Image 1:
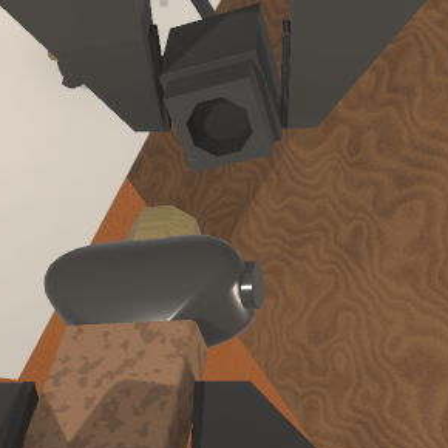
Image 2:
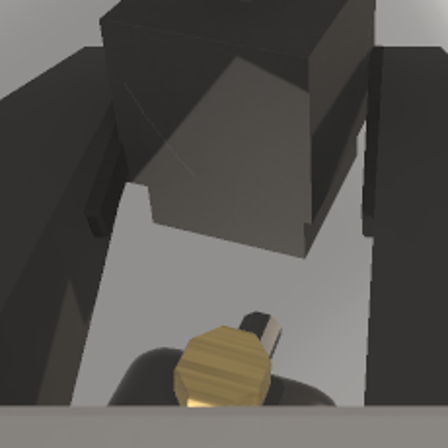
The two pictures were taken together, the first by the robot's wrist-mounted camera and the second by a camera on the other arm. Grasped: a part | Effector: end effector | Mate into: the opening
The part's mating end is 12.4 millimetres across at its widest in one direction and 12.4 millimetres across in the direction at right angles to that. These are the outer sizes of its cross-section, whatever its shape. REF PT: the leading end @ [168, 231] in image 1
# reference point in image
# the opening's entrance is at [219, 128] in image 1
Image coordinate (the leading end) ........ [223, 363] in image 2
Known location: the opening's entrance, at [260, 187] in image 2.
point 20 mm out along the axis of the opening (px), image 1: [211, 187]
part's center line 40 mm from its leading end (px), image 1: [113, 415]
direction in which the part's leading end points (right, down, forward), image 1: [0.15, -0.80, 0.58]
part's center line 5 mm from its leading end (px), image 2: [223, 384]
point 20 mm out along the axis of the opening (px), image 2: [267, 300]
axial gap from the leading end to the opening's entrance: 33.0 mm
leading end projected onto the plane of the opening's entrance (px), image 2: [204, 186]
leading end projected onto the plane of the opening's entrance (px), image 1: [187, 127]

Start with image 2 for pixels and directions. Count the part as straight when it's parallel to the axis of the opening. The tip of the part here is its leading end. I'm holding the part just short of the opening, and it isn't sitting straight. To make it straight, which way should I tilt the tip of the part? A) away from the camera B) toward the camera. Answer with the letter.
A

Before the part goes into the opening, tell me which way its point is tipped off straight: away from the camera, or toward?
Toward

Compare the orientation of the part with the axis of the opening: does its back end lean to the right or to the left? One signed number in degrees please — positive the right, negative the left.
-4

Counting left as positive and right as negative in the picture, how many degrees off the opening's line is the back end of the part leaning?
4°

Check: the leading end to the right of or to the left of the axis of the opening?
left

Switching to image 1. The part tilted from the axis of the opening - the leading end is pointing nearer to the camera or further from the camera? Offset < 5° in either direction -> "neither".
neither

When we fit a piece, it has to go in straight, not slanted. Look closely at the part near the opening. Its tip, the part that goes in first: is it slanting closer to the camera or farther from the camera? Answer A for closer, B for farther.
A
